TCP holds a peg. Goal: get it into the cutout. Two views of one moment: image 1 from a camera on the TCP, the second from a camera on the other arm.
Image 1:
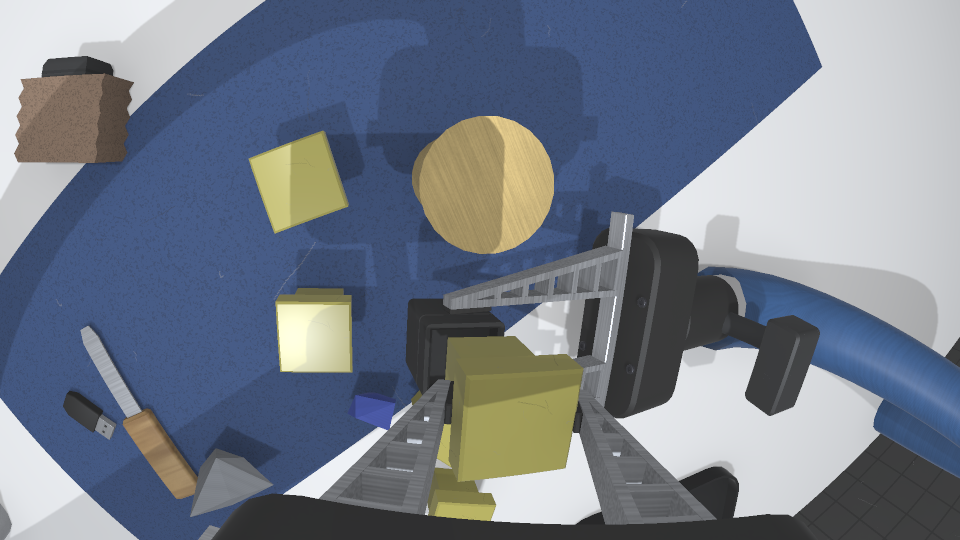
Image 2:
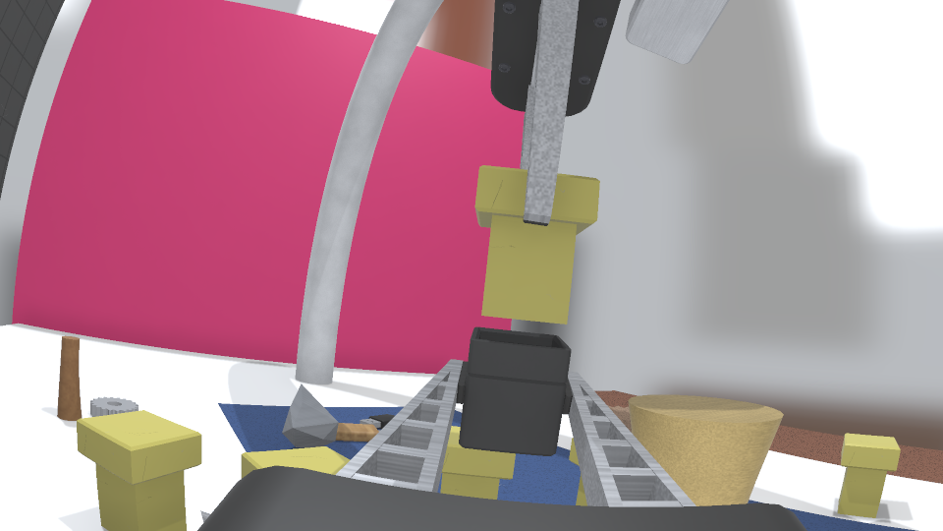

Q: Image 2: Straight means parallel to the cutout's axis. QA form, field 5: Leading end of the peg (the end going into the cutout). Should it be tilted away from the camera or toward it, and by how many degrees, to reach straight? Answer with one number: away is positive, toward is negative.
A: 3°
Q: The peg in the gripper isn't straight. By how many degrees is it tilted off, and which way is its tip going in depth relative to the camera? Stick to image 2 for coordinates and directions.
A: 3°, tip toward the camera
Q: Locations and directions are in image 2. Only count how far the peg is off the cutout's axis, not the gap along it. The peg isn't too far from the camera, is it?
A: No, it isn't.
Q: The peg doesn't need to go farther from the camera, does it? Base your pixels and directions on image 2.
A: Yes, it does.
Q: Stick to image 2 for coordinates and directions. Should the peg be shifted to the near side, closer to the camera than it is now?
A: No
